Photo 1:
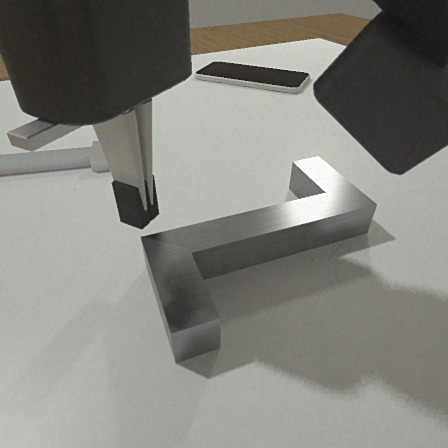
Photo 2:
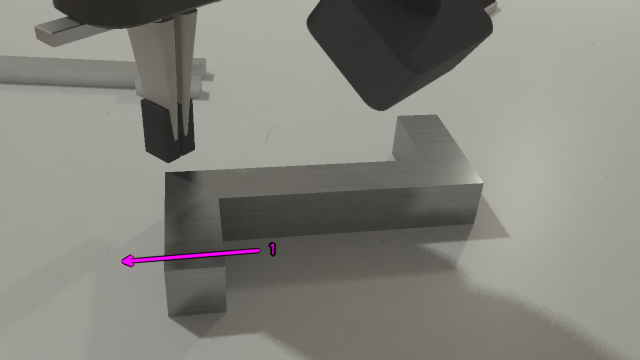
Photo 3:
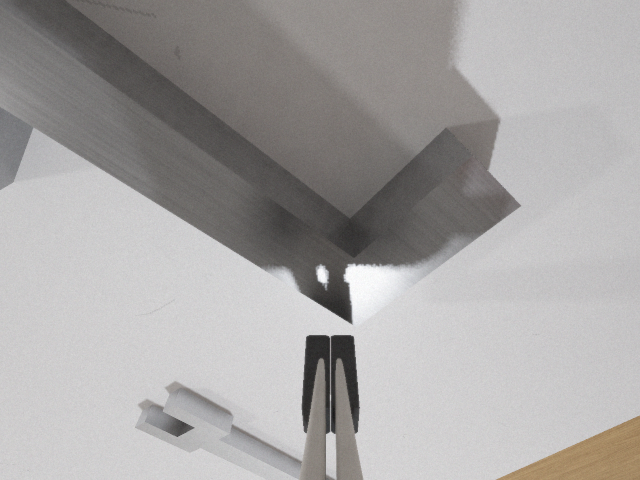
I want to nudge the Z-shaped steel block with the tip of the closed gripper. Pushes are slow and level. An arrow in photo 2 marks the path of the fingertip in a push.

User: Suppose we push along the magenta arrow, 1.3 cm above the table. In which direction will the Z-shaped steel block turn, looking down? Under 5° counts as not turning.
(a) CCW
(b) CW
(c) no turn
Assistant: b
